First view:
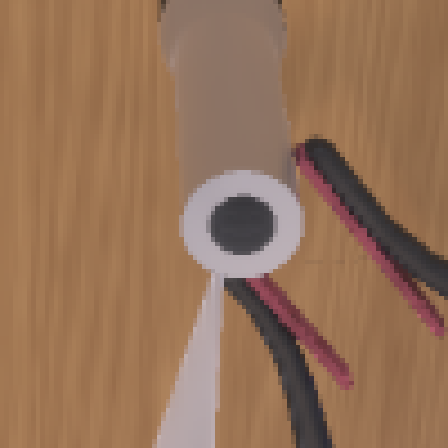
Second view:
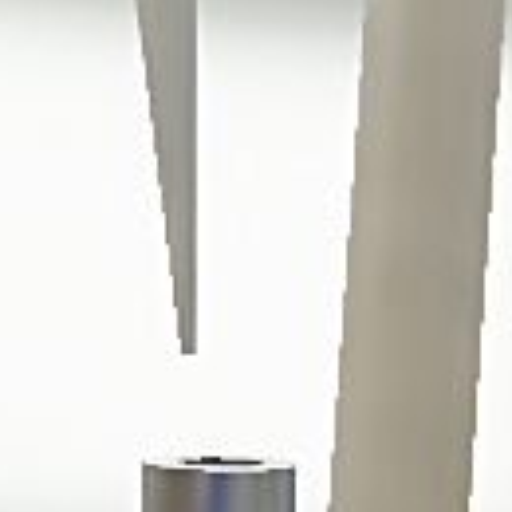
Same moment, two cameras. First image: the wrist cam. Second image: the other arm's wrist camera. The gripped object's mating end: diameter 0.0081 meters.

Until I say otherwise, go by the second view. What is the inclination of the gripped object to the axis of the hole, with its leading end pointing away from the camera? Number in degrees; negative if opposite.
-5

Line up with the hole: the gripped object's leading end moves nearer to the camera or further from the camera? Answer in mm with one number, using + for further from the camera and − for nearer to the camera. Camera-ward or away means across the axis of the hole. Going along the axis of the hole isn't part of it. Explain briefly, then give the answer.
The second view: leading end at (188, 354), hole at (220, 462)
The first view: leading end at (216, 278), hole at (242, 225)
Let g be the gap along the axis, d the offset away from the second view's camera, and s the offset to the right in the second view
s ≈ -3.7 mm
In the second view it looks 10.7 mm out along the axis: 1.0 g + 0.1 d = 10.7
In the first view it looks 6.1 mm out along the axis: 0.48 g - 0.7 d - 0.52 s = 6.1
Solving: g = 10.6 mm, d = 1.3 mm
=> -1.3

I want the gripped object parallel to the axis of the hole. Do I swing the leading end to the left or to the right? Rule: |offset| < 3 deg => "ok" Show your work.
Leading end at (188, 354)
30 mm back along its center line: (170, 62)
If it were straight, that would be at (199, 58)
The difference has a component of 29.8 px to the left
At about 9.93 px/mm, that's 29.8 / 9.93 = 3.0 mm
Its back end leans asin(3.0 / 30) = 6° that way, so its leading end points to the right
=> Left
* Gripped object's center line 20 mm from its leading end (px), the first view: (200, 366)
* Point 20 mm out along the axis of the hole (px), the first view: (250, 306)
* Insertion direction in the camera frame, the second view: [-0.04, 1.00, -0.02]
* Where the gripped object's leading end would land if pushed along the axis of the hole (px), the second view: (184, 459)
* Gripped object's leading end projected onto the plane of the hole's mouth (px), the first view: (213, 235)
